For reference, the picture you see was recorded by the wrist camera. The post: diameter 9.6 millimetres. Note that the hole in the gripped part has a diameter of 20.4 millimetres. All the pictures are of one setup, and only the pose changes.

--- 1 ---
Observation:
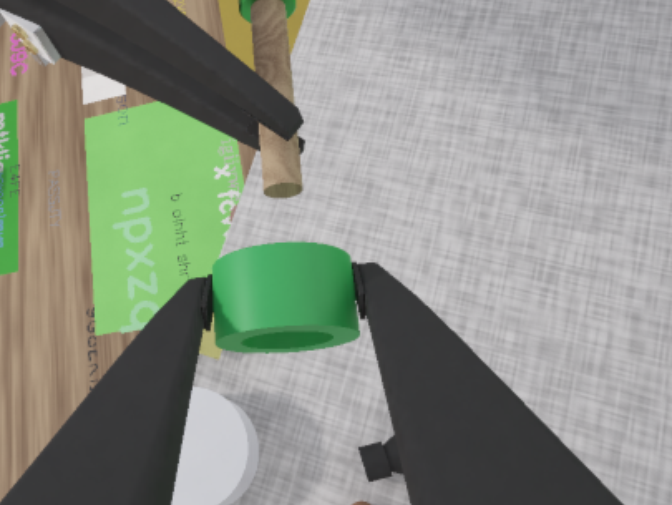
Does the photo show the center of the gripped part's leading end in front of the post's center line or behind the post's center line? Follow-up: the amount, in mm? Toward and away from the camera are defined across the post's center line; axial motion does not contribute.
0 mm

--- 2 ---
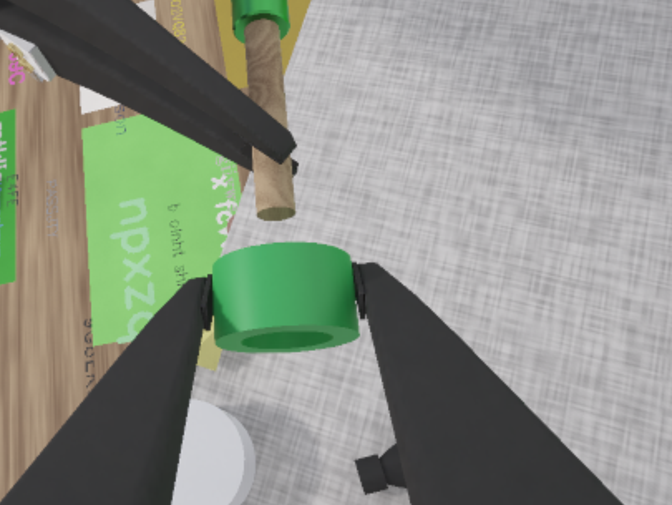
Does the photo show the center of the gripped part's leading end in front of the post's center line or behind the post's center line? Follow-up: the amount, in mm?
3 mm in front

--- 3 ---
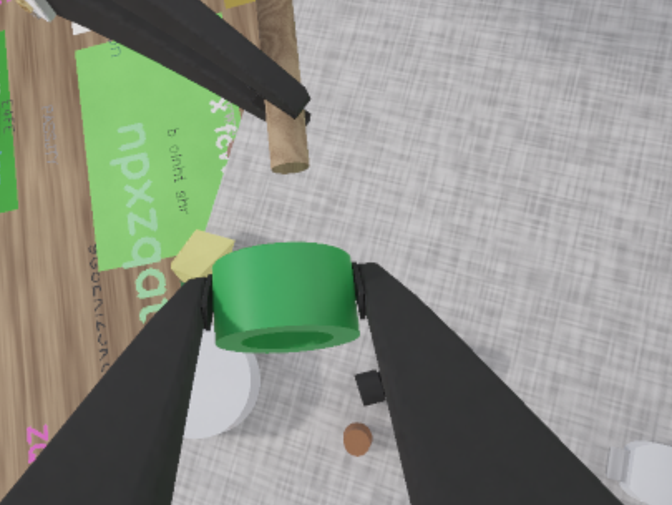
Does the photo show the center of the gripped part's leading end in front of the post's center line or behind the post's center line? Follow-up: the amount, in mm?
5 mm in front

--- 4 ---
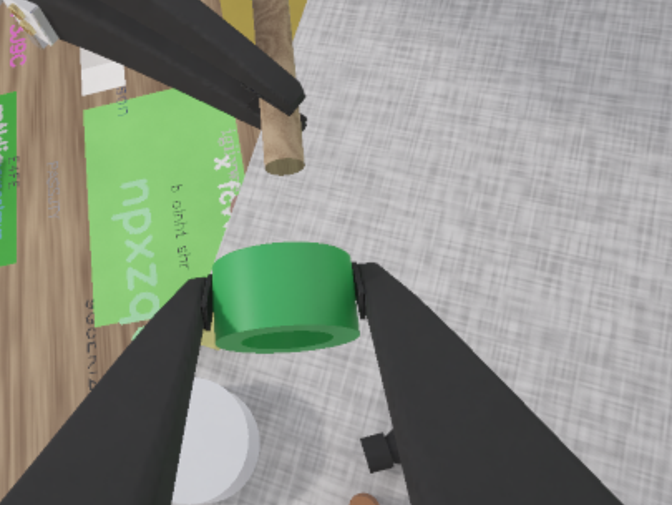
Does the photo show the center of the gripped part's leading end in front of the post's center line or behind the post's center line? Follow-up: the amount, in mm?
4 mm behind

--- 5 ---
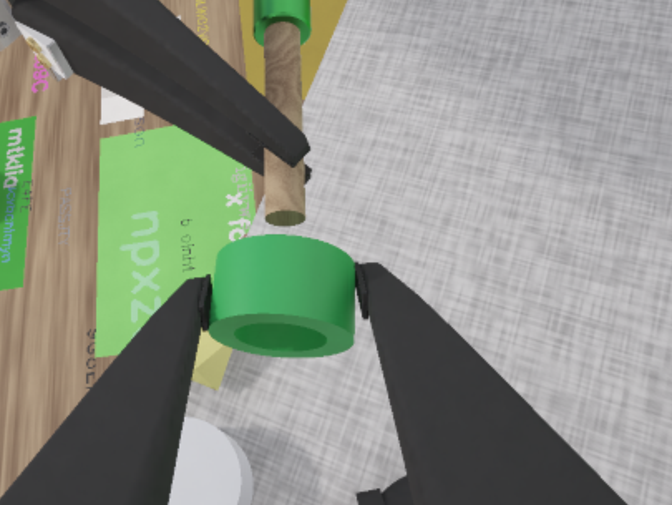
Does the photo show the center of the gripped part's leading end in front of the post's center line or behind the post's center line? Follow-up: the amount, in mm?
3 mm behind

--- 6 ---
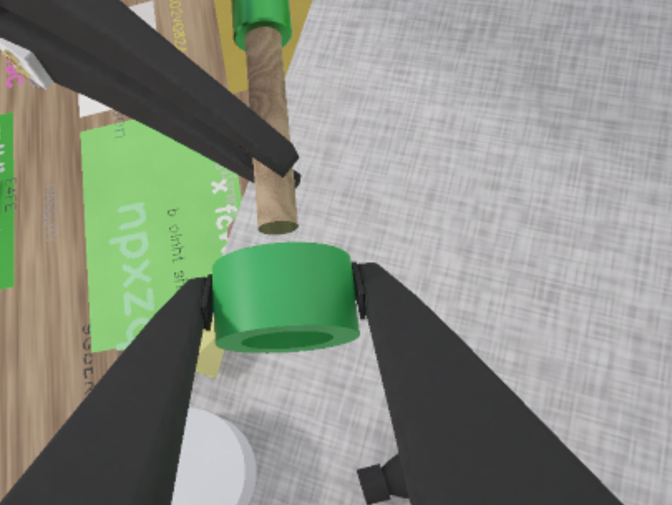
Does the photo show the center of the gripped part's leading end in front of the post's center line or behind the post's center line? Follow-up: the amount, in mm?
0 mm
